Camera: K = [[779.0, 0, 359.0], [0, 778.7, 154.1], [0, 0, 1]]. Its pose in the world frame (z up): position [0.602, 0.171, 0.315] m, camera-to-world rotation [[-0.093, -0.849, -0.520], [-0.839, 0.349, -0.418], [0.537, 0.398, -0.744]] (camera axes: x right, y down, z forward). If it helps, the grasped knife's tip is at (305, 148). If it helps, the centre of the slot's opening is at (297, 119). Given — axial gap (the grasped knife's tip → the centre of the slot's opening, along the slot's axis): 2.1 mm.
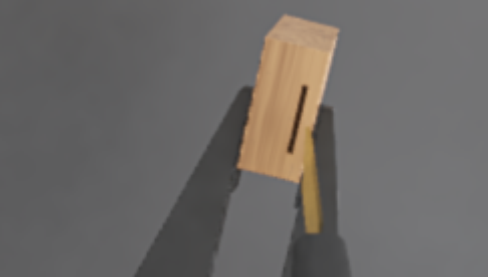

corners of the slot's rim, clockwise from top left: (302, 84), (308, 85), (292, 154), (286, 152)
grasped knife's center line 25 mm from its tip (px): (309, 186)
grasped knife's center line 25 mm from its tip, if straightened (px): (296, 176)
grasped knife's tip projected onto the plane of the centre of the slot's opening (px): (305, 146)
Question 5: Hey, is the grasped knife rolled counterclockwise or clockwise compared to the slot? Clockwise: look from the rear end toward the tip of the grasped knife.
counterclockwise
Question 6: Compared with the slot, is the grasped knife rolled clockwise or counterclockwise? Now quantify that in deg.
9 deg counterclockwise
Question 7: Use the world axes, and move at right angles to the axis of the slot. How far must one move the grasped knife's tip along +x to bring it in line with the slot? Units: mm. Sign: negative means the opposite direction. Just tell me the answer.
8.5
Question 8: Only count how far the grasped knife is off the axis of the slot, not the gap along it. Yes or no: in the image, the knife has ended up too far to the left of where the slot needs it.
No
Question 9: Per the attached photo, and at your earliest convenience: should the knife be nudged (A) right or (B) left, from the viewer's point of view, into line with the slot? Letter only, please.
B
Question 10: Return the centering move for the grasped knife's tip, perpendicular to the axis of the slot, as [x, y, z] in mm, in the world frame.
[8.5, 0.2, -2.6]
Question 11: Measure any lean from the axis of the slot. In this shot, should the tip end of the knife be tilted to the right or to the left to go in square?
It should be tilted to the right.
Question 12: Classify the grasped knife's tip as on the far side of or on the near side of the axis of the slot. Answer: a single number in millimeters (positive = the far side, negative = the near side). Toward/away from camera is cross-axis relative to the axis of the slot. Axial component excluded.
7.3
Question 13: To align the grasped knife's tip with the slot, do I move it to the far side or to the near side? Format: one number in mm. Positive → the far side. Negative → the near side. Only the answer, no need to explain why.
-7.3
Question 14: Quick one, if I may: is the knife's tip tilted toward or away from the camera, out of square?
Toward
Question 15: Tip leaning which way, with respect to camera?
Toward the camera.
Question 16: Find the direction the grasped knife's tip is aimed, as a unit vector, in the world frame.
[-0.10, -0.43, -0.90]
